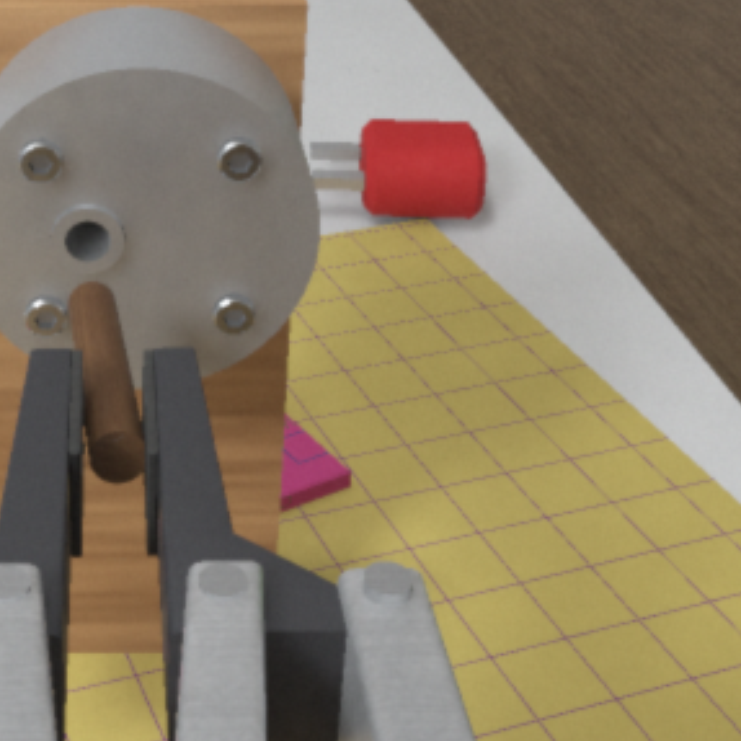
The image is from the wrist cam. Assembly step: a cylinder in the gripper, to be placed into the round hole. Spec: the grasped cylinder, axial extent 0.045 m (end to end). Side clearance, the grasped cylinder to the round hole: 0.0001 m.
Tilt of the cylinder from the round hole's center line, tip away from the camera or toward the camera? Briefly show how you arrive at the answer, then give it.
If it were straight, the cylinder would be seen about 31° from end-on
It's seen about 23° from end-on
Its back end leans 31 - 23 = 8° toward the camera, so its tip points away from the camera
=> away

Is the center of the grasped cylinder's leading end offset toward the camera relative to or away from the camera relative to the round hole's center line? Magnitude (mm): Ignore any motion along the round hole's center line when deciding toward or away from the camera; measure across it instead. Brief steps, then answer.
Tip at (91, 303), round hole at (87, 241)
Gap along the axis ≈ 16.4 mm
Pushed straight in, it lands at (92, 248)
Its miss has a component of 6.6 px away from the camera
Scale that way ≈ 5.79 px/mm
Offset = 6.6 / 5.79 = 1.1 mm
=> away, 1.1 mm

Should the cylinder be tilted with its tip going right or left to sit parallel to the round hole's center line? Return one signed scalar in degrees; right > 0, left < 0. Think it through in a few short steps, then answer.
Tip at (91, 303)
30 mm back along its center line: (108, 399)
If it were straight, that would be at (90, 427)
The difference has a component of 17.9 px right
At about 8.12 px/mm, that's 17.9 / 8.12 = 2.2 mm
Its back end leans asin(2.2 / 30) = 4° that way, so its tip points left
=> 4

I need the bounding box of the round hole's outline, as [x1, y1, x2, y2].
[64, 221, 110, 261]

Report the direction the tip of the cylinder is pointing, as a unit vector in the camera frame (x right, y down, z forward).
[-0.09, -0.33, 0.94]

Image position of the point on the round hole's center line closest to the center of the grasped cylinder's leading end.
(86, 296)

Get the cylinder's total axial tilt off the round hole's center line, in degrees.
9°
